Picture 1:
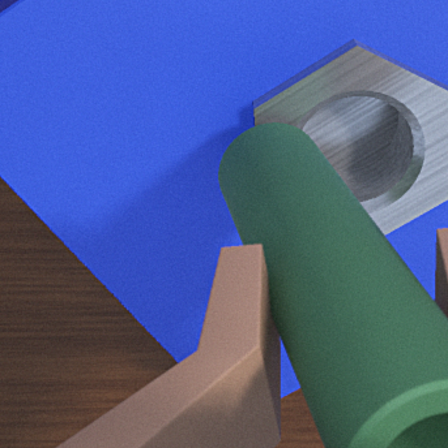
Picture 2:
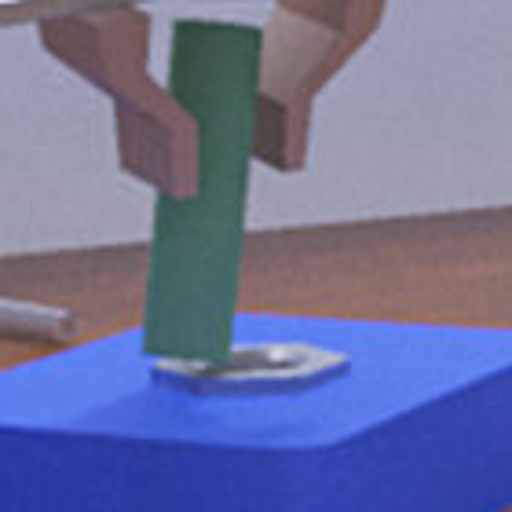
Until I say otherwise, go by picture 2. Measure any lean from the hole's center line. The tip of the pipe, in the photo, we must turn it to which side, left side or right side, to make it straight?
right

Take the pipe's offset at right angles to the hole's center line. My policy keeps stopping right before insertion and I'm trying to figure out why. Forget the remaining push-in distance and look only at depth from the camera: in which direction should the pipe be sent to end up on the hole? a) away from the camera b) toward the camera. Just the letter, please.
a

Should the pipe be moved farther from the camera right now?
Yes

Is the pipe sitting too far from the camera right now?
No

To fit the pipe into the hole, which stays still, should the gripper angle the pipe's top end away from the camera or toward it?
Angle the top end 7 degrees toward the camera.

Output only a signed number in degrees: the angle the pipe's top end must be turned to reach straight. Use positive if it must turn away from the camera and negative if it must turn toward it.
-7

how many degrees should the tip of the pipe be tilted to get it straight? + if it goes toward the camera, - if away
-7°

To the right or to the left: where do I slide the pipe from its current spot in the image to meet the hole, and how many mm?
To the right, 14.6 mm

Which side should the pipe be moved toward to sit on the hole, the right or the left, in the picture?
right

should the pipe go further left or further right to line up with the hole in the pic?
further right
